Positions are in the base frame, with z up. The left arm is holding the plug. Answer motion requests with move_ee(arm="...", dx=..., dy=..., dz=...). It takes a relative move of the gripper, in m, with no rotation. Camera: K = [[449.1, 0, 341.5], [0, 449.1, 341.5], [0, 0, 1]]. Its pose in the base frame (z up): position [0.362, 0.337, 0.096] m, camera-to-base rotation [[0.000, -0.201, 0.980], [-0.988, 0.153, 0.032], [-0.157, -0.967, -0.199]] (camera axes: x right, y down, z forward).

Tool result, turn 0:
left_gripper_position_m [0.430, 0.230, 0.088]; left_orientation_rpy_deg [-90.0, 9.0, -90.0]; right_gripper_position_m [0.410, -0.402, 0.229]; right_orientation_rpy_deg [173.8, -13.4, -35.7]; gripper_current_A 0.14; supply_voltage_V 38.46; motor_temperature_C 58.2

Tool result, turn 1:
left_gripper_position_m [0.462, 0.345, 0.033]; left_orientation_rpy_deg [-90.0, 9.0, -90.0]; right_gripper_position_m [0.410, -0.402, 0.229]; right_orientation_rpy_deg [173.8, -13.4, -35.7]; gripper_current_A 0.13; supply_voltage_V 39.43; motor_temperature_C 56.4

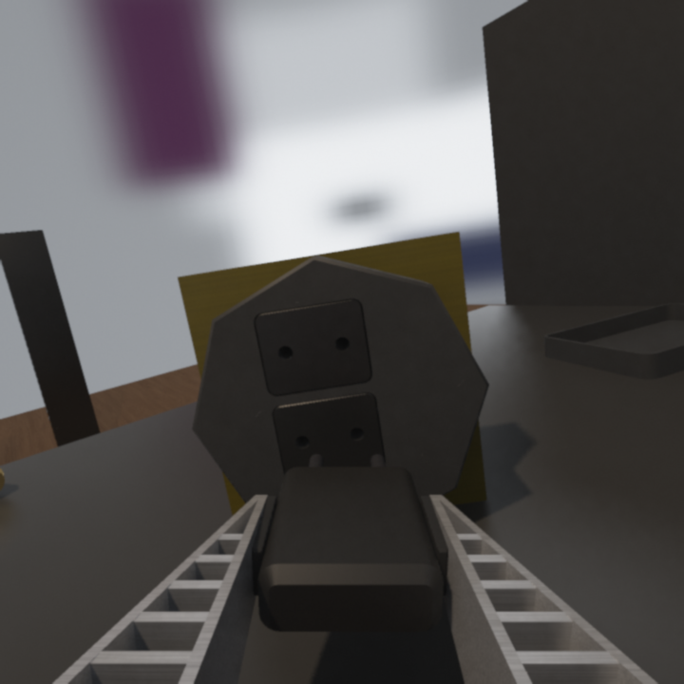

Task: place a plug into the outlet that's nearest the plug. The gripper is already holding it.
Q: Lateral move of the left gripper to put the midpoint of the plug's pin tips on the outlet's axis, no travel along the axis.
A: move_ee(arm="left", dx=0.000, dy=0.006, dz=0.002)
